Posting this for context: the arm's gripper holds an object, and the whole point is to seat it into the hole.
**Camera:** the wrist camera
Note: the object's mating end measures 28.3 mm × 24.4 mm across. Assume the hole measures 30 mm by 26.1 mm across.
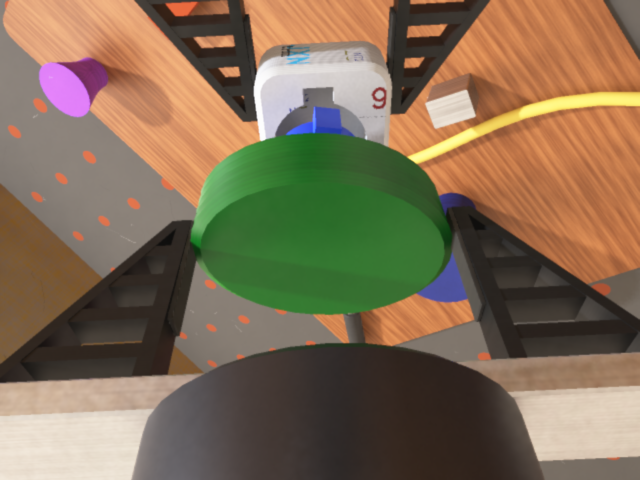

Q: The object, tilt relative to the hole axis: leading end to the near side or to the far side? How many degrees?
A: near side, 2°
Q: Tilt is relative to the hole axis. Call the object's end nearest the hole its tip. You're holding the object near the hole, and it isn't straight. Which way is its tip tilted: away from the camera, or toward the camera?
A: toward
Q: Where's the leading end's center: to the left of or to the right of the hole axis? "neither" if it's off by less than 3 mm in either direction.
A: neither
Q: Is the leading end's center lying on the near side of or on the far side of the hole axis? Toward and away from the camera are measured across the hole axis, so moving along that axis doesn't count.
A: far side
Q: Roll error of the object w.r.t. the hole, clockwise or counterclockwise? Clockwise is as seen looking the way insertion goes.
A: clockwise
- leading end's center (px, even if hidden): (319, 158)
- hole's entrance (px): (320, 145)
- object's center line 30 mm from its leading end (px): (322, 230)
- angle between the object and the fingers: 0°
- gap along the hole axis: 3.0 mm
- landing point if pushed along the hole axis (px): (318, 153)
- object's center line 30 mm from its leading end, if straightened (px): (322, 227)
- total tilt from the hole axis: 2°
